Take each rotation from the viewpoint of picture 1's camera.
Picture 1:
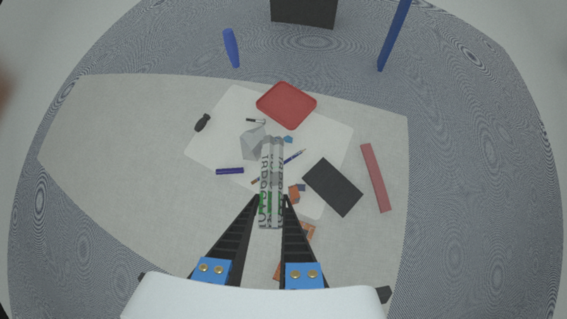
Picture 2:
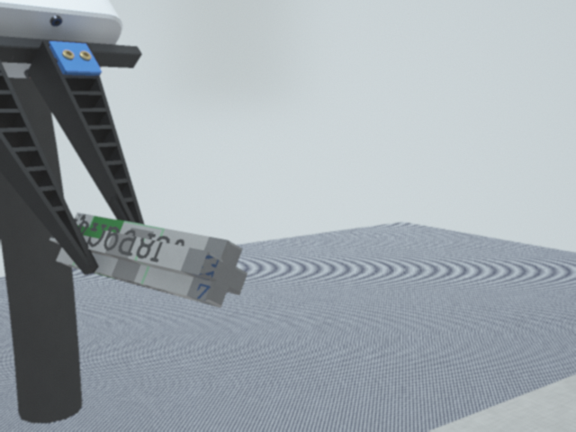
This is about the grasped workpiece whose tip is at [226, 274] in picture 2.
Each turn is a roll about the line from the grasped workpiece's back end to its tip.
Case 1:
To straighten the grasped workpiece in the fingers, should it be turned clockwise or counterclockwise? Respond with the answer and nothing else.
clockwise
